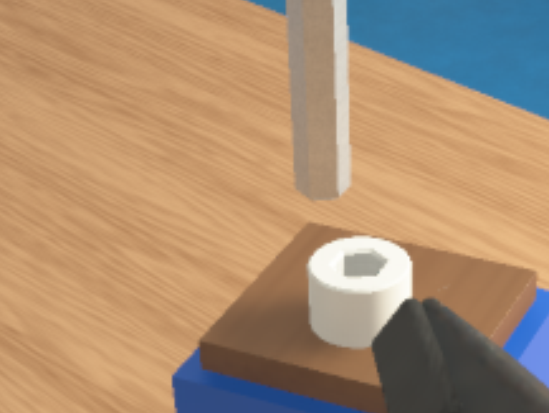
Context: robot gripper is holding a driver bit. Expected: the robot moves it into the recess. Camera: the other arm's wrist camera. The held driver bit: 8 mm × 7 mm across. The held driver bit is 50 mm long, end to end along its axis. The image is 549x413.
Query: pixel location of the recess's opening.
[359, 262]
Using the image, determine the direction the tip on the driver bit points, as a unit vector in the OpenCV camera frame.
[0.06, 0.74, 0.67]
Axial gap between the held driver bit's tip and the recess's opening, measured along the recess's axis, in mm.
19.9 mm
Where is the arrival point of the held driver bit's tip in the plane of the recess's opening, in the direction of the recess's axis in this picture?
[326, 306]
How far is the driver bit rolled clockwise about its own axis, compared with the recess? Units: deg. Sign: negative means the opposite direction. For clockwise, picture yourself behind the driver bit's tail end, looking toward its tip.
0
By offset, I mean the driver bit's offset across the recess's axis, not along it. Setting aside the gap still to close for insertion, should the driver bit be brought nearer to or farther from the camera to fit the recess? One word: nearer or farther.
farther
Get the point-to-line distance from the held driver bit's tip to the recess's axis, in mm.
13.2 mm
